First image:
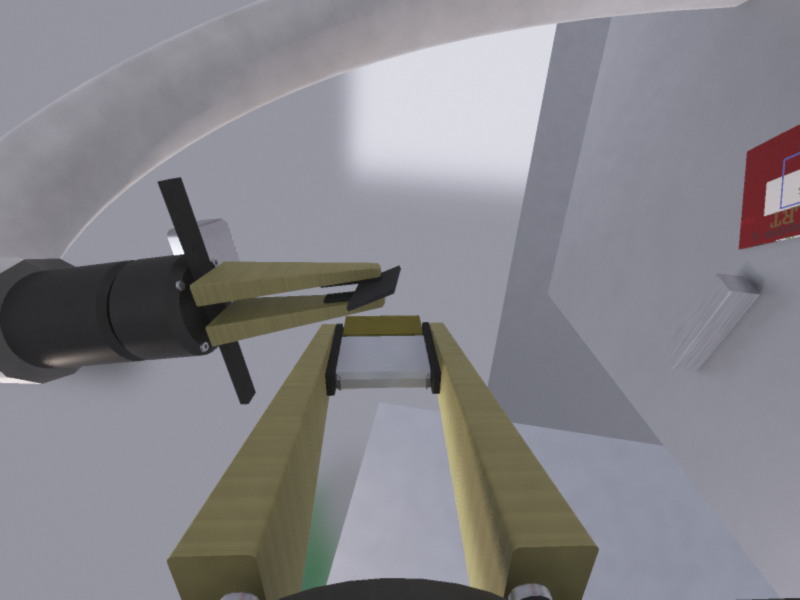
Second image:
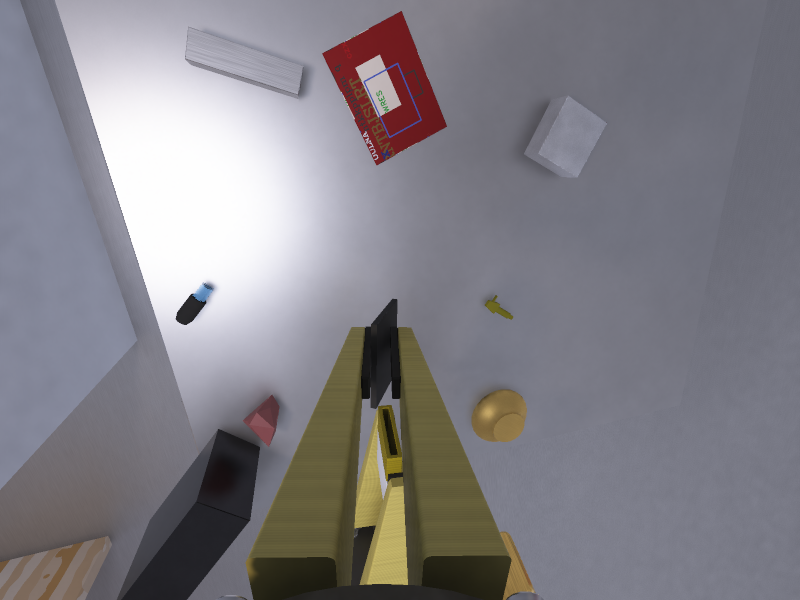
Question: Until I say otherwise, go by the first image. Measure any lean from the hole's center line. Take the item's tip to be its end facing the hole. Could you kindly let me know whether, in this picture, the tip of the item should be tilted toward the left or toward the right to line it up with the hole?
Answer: The tip should be tilted toward the right.

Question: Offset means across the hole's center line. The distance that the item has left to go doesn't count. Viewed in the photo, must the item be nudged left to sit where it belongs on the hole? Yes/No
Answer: No

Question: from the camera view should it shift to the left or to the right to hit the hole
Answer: to the right

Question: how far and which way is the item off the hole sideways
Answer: 5.6 mm left

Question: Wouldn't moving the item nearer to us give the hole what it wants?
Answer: Yes

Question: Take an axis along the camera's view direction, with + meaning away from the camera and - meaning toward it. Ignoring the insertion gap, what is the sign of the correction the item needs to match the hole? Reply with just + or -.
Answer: -

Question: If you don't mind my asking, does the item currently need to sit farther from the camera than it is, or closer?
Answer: closer
